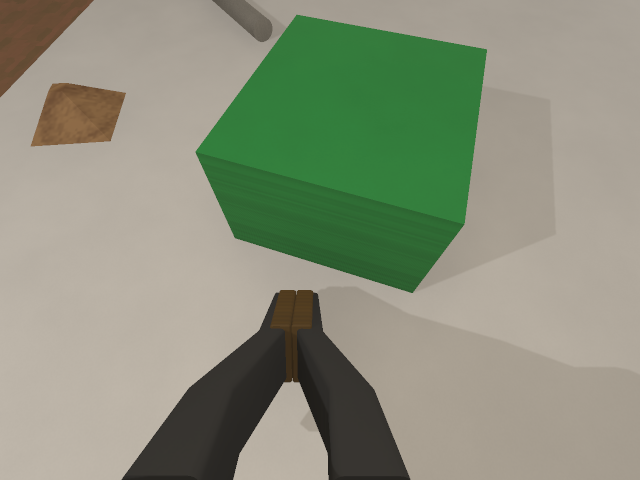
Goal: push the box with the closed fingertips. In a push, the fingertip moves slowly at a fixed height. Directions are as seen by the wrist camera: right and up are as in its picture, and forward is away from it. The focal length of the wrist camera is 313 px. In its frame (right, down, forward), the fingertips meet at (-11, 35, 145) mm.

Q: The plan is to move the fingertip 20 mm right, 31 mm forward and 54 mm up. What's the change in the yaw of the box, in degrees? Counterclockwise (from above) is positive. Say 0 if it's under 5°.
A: 0

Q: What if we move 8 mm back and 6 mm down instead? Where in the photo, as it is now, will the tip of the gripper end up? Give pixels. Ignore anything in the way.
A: (295, 333)

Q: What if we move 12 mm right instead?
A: (323, 315)
